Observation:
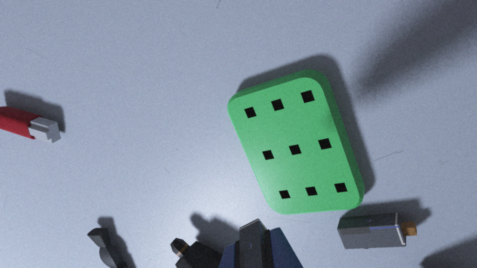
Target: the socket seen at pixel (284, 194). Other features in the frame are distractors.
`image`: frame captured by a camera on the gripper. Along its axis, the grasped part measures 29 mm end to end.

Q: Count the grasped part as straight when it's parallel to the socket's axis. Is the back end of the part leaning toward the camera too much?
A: Yes
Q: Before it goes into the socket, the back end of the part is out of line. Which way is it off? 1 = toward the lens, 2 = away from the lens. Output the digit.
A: 1
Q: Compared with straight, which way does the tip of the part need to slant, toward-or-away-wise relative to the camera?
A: Toward the camera
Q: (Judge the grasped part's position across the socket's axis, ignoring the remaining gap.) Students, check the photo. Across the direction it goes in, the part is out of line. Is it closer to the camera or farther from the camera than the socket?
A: Closer
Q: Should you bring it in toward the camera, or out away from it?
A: Out away from it
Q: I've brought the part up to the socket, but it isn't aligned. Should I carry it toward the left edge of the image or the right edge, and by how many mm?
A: The right edge, 4.2 mm
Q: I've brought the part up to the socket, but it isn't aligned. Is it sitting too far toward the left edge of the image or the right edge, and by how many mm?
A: The left edge, 4.2 mm
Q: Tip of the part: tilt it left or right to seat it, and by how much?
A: Right by 22.1°
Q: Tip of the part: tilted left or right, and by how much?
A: Left by 22.1°
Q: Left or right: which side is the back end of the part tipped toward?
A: Right
